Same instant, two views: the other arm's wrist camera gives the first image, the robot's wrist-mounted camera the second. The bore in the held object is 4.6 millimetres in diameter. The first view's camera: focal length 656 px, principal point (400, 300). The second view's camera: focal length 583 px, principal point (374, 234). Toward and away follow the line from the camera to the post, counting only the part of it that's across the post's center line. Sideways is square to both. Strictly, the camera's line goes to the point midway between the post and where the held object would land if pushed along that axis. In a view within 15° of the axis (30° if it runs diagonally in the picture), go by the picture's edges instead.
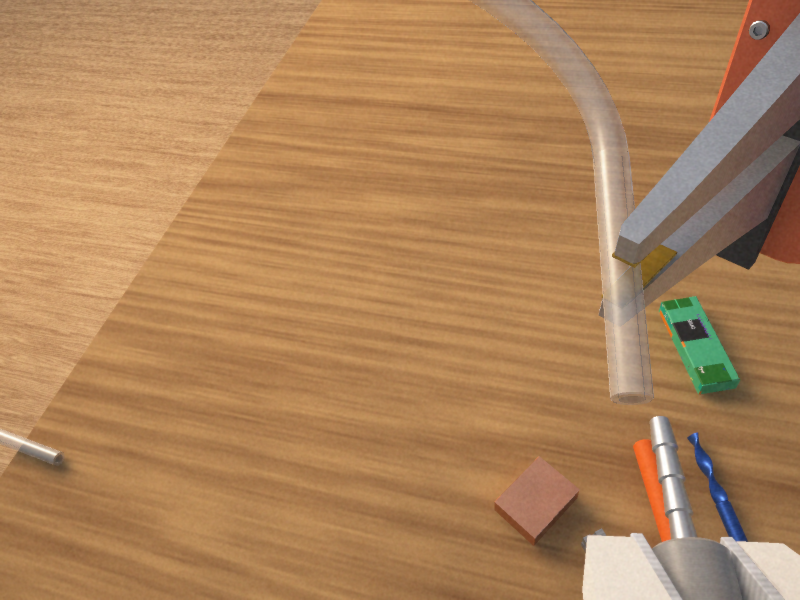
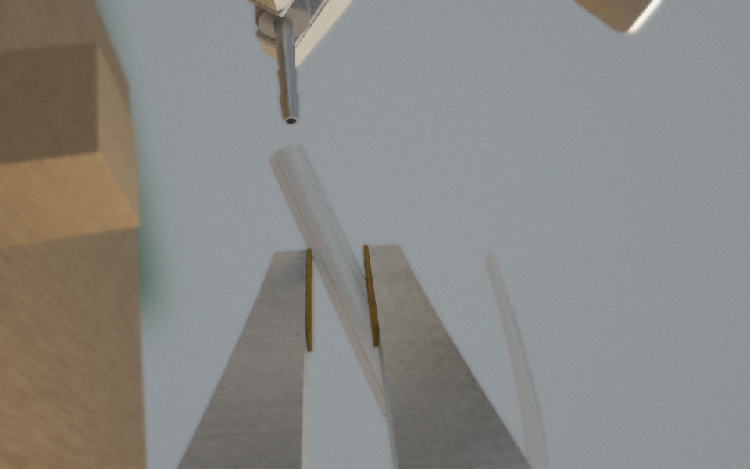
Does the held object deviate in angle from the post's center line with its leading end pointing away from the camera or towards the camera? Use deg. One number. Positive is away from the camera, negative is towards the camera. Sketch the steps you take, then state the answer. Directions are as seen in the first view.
Leading end at (632, 399)
50 mm back along its center line: (612, 176)
If it were straight, that would be at (599, 225)
The difference has a component of 52.0 px towards the camera
At about 3.43 px/mm, that's 52.0 / 3.43 = 15.2 mm
Its rear end leans asin(15.2 / 50) = 18° that way, so its leading end points away from the camera
=> +18

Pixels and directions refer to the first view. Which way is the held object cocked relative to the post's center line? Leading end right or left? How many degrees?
Left, 5 deg

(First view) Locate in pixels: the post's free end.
(659, 421)

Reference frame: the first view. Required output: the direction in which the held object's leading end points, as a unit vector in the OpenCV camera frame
[-0.07, 0.90, -0.42]

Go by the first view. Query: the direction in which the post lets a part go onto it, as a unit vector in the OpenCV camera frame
[-0.09, 0.72, -0.69]

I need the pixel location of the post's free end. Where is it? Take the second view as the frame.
(291, 120)

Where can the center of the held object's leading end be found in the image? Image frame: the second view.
(286, 154)

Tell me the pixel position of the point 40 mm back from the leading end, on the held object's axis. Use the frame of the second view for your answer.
(368, 332)

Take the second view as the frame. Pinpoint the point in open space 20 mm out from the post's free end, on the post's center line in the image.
(298, 213)

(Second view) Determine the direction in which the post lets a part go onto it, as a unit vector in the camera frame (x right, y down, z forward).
[-0.11, -0.95, 0.30]

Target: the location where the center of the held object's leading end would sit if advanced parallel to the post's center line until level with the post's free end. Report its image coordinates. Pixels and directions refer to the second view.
(284, 129)

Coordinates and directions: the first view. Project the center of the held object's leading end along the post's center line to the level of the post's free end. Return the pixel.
(636, 425)

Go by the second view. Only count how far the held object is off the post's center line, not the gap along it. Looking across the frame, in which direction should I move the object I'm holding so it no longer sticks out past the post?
To the right.

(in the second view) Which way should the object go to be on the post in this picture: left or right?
right
